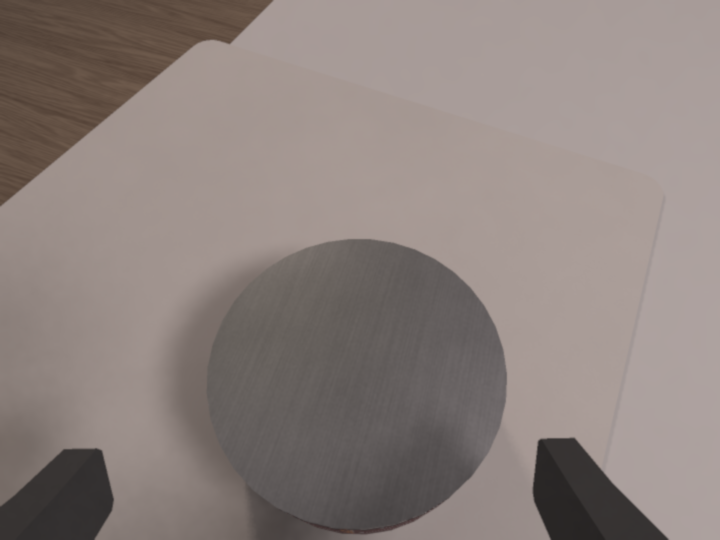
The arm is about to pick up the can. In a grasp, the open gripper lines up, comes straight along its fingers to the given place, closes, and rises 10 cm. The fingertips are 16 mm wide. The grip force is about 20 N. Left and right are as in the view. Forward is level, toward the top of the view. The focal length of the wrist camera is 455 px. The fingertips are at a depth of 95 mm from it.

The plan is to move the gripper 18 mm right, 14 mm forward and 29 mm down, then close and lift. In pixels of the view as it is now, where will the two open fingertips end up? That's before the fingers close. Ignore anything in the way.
[239, 435] and [559, 427]

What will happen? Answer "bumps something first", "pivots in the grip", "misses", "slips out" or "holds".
bumps something first

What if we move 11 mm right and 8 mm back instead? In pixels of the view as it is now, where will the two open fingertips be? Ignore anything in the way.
[148, 519] and [596, 510]
